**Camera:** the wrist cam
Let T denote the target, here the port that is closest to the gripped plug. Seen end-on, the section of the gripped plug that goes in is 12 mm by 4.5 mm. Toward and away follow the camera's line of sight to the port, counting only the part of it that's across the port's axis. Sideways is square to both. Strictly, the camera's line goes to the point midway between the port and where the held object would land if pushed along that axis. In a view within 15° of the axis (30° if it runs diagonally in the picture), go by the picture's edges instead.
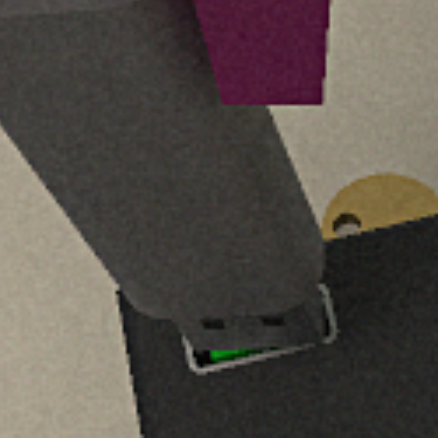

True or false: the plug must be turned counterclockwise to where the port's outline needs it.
True
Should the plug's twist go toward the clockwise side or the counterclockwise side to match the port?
counterclockwise
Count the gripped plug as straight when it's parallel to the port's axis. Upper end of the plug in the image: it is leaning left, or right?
left
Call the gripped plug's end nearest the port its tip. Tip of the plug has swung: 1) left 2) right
2
